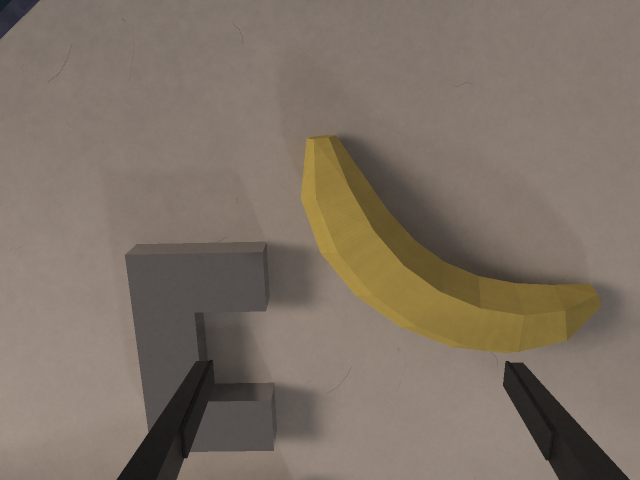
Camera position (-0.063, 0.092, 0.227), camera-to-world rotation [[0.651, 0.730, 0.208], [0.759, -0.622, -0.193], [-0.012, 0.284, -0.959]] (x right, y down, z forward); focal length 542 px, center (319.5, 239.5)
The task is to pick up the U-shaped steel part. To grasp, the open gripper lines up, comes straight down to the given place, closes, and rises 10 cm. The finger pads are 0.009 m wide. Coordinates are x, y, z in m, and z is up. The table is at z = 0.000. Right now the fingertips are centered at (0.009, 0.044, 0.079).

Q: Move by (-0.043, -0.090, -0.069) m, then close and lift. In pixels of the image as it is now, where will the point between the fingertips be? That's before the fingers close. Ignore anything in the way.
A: (131, 343)

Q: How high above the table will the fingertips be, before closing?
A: 0.010 m

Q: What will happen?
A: It's held firmly, and lifts cleanly.

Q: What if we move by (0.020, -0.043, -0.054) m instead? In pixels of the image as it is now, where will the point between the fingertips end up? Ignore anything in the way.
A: (302, 397)

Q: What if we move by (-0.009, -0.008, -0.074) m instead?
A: (322, 280)

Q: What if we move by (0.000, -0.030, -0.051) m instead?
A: (293, 350)

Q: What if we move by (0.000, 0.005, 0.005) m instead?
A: (372, 371)

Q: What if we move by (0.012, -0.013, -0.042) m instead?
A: (345, 357)

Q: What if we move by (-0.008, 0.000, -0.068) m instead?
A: (337, 276)

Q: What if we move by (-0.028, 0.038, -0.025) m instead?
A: (389, 207)

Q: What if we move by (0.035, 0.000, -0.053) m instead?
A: (404, 362)
